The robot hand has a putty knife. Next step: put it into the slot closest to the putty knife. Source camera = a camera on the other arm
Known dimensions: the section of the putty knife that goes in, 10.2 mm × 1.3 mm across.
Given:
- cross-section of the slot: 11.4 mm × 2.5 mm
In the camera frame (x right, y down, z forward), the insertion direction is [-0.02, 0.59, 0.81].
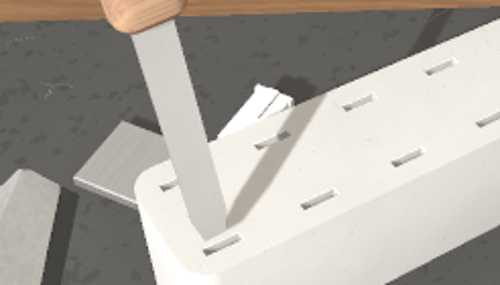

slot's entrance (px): x=222, y=244
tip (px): x=214, y=235
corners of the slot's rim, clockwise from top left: x=202, y=249, x=238, y=232, x=242, y=238, x=206, y=255
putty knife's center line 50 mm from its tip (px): x=171, y=90
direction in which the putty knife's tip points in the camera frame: [0.11, 0.67, 0.73]
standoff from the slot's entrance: 4.3 mm
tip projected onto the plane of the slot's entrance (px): x=216, y=245
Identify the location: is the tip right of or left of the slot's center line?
left
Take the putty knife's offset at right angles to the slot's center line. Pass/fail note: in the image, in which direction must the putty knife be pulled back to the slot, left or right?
Right
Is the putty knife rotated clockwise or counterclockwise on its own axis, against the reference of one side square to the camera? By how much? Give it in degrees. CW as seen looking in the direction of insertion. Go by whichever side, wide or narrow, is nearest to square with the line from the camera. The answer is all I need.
counterclockwise, 15°
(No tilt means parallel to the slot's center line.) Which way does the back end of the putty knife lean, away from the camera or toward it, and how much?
Away from the camera, 8 degrees.
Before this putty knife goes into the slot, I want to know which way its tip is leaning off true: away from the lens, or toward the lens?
Toward the lens
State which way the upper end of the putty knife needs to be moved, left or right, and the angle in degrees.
Right, 6 degrees
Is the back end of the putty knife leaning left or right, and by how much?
Left, 6°
